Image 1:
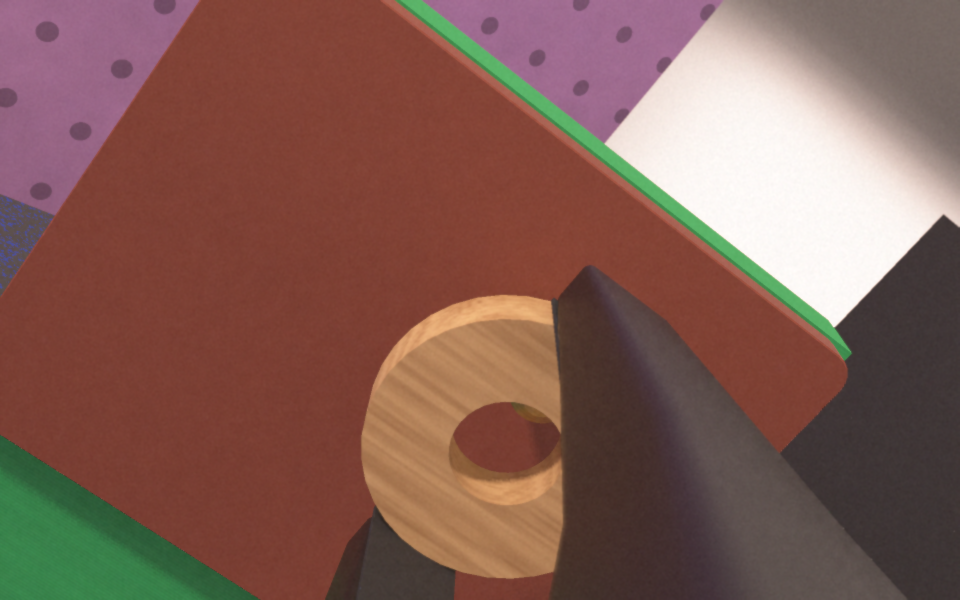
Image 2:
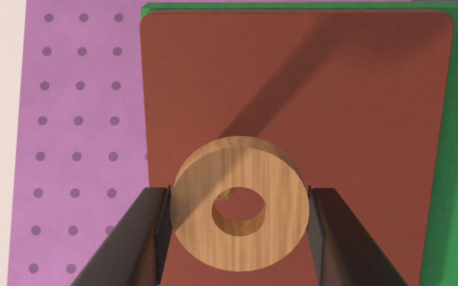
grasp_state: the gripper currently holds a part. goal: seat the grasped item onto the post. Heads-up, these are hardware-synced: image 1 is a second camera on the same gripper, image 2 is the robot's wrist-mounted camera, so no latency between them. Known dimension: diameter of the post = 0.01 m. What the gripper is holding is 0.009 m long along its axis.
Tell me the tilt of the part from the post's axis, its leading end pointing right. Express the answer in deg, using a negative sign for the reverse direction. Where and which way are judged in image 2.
0.0
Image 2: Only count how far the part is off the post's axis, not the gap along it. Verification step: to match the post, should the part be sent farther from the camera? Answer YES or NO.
NO
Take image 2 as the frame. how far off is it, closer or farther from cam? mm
farther, 2.0 mm
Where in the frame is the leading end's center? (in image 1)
(506, 424)
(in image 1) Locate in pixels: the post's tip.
(543, 398)
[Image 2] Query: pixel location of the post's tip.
(220, 188)
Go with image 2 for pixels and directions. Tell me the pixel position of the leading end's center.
(239, 197)
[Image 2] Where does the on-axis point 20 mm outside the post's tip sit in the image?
(217, 220)
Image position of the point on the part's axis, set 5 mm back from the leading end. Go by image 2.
(239, 205)
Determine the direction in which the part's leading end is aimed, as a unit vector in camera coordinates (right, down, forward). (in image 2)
[0.02, -0.36, 0.93]
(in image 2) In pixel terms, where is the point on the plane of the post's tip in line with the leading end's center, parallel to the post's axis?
(239, 195)
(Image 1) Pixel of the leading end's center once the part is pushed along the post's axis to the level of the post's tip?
(506, 419)
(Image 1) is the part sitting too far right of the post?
no
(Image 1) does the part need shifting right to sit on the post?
yes
